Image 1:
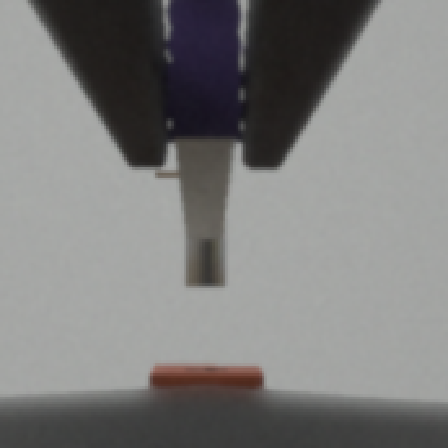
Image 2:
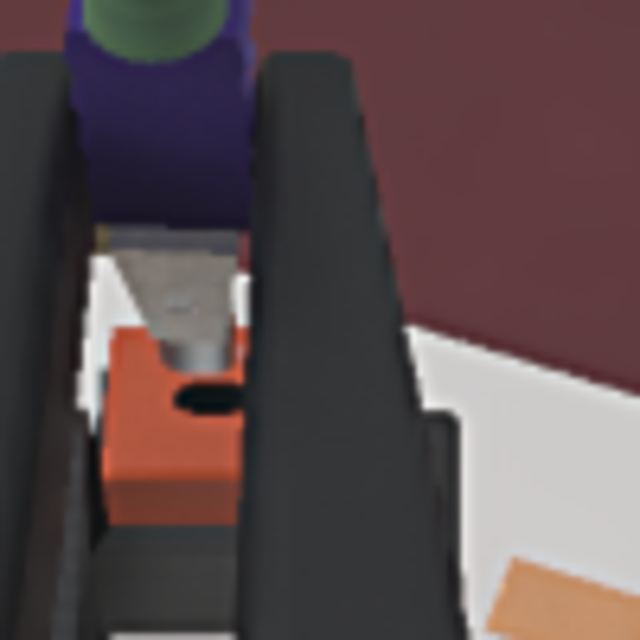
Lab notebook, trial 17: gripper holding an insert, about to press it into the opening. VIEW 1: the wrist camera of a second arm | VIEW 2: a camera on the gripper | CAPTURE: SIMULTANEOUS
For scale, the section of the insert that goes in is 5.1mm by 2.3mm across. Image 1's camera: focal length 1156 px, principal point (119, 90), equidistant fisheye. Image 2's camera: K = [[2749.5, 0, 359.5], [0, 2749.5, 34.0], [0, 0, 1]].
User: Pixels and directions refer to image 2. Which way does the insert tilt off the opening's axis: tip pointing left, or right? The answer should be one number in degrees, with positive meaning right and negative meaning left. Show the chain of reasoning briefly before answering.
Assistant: Tip at (199, 359)
30 mm back along its center line: (164, 79)
If it were straight, that would be at (169, 83)
The difference has a component of 4.3 px left
At about 19.04 px/mm, that's 4.3 / 19.04 = 0.2 mm
Its tail end leans asin(0.2 / 30) = 0° that way
Answer: 0
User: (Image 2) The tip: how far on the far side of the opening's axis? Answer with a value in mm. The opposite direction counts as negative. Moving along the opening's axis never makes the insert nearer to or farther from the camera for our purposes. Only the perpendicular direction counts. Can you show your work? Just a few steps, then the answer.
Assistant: Image 2: tip at (199, 359), opening at (213, 398)
Image 1: tip at (205, 287), opening at (206, 369)
Let g be the gap along the axis, d the offset away from image 2's camera, and s the offset to the right in image 2
s ≈ -0.6 mm
In image 2 it looks 2.4 mm out along the axis: 0.47 g + 0.88 d = 2.4
In image 1 it looks 10.2 mm out along the axis: 0.99 g + 0.1 d + 0.01 s = 10.2
Solving: g = 10.6 mm, d = -2.9 mm
Answer: -2.9
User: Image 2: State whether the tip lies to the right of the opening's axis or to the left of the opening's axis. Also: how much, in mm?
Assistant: 0.6 mm left
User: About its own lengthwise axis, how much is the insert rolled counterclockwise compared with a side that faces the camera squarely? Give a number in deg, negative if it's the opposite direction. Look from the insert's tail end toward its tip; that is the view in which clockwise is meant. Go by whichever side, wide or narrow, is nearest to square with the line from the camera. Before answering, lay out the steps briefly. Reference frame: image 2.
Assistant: Across its tip, its midline runs from (159, 357) to (239, 361)
Square to the camera, that would run from (159, 364) to (238, 354)
So it's rolled about 12° clockwise
Answer: -12
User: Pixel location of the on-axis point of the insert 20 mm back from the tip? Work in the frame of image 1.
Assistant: (205, 127)
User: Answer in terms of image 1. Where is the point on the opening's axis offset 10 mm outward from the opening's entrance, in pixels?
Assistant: (207, 290)
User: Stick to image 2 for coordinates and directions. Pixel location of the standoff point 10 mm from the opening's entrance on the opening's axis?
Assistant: (205, 322)
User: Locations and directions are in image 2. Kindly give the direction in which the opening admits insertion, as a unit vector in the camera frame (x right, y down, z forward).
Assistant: [0.01, 0.58, 0.81]
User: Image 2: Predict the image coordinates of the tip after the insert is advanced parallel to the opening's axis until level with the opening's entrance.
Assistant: (207, 438)
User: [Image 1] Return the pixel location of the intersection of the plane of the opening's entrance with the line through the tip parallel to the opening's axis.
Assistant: (204, 371)
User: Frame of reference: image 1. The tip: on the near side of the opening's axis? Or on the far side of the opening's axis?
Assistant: near side
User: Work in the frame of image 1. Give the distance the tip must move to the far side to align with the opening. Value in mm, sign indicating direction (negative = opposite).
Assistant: 2.9
